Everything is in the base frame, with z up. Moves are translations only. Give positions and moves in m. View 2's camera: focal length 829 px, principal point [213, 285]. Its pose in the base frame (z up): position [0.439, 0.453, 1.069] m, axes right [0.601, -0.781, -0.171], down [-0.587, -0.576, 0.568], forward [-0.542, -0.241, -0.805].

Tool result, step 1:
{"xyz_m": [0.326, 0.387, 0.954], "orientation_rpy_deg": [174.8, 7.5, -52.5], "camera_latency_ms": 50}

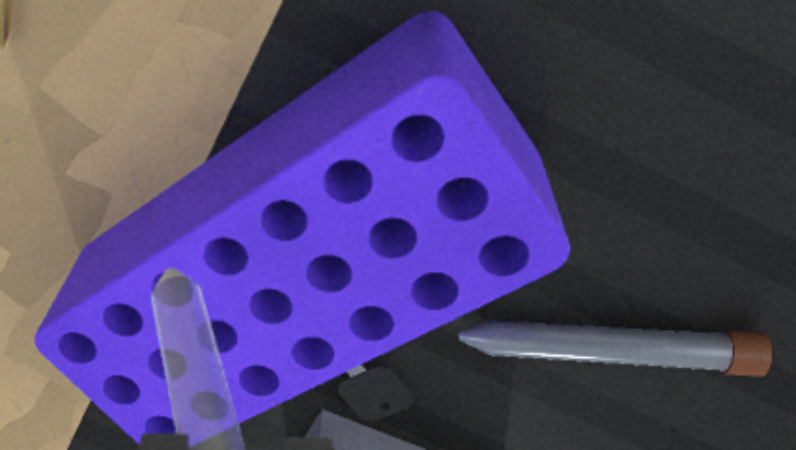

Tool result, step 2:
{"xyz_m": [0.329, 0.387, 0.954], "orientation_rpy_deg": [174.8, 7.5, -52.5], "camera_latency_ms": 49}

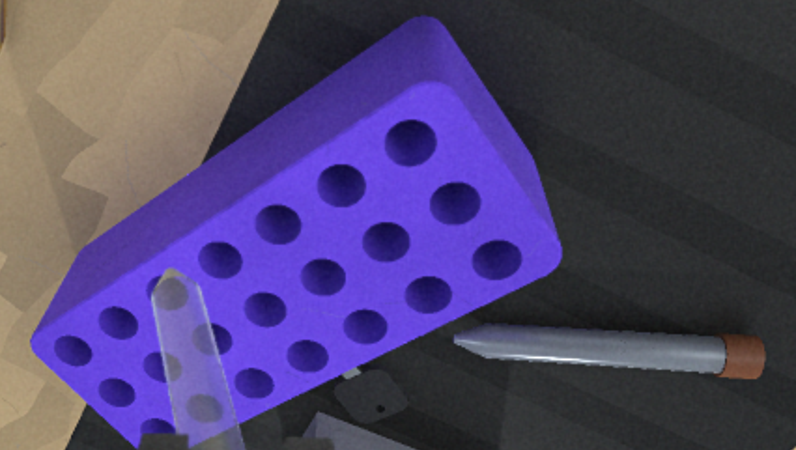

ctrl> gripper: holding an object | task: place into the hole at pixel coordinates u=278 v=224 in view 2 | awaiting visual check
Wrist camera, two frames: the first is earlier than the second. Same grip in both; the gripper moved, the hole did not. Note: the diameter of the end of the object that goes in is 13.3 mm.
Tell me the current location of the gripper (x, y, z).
[0.329, 0.387, 0.954]

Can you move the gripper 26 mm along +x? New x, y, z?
[0.355, 0.387, 0.954]
